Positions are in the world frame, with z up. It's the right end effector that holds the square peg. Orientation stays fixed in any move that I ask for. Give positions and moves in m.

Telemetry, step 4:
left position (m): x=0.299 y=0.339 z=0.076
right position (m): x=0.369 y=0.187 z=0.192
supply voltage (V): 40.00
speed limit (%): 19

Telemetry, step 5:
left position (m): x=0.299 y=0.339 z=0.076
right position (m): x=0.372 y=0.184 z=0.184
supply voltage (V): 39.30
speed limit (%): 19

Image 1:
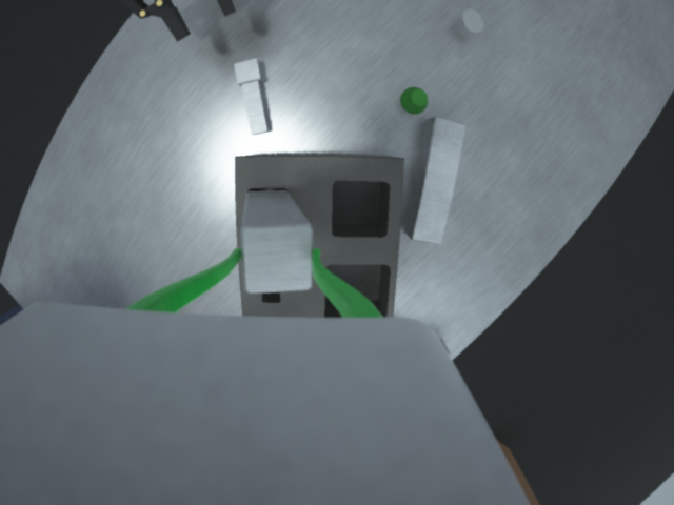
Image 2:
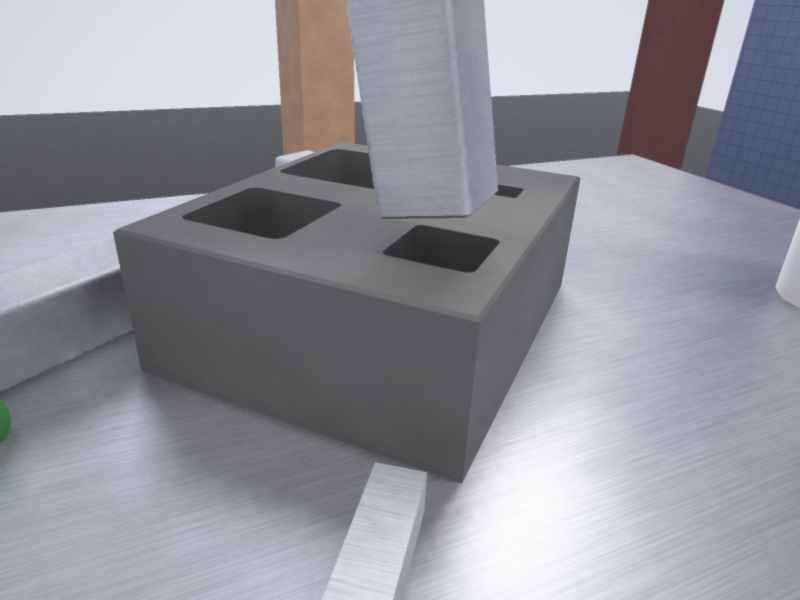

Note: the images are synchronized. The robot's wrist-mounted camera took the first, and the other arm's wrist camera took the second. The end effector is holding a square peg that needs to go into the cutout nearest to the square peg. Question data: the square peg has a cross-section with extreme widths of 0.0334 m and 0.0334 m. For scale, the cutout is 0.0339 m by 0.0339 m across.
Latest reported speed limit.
19%
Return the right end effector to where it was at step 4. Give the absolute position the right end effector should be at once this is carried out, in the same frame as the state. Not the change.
x=0.369 y=0.187 z=0.192
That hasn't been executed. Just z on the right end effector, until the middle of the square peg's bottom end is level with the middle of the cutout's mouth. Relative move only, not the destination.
x=0.000 y=0.000 z=-0.015
